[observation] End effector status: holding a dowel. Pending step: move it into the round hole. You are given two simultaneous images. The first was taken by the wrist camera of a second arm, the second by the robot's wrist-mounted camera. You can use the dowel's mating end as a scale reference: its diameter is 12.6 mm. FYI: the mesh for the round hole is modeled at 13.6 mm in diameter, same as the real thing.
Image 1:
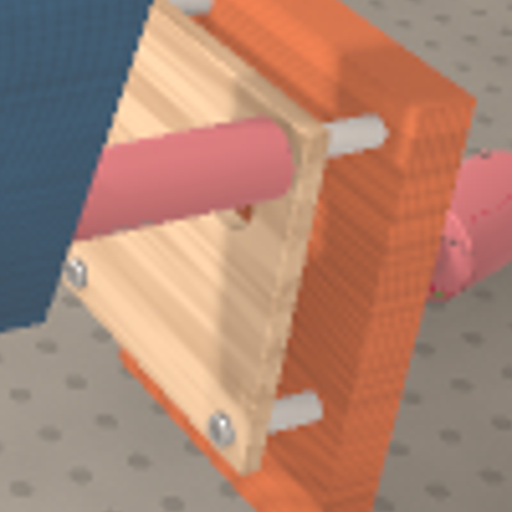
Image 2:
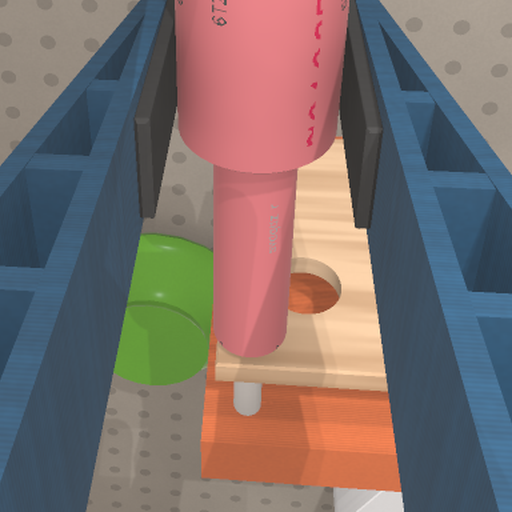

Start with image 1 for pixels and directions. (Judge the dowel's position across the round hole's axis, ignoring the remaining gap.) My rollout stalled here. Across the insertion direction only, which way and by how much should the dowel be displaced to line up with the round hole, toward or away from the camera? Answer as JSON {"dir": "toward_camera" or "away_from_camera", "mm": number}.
{"dir": "away_from_camera", "mm": 15.1}

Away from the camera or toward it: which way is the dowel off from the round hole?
toward

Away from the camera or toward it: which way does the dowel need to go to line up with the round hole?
away

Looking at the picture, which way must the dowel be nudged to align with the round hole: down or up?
Down
